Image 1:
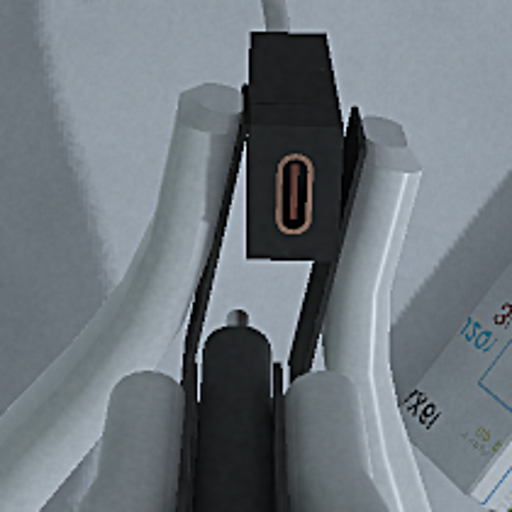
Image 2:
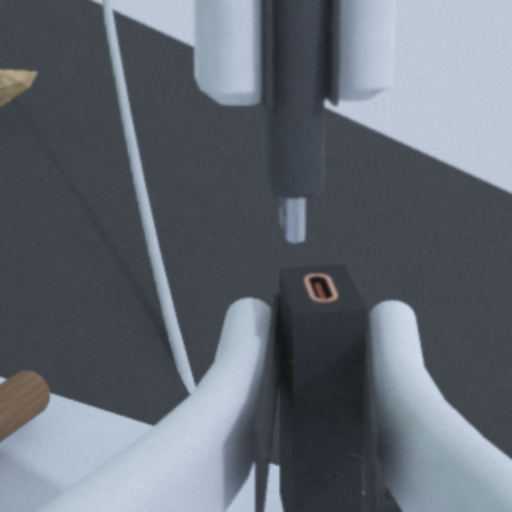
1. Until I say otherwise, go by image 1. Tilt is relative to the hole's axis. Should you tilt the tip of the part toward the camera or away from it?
away
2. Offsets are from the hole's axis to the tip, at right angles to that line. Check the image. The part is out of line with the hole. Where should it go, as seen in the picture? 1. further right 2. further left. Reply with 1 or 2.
1
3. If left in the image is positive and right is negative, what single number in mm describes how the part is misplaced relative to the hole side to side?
+7 mm
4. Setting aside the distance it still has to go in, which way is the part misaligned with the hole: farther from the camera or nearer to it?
Farther
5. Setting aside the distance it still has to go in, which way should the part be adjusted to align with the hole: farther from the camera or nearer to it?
Nearer
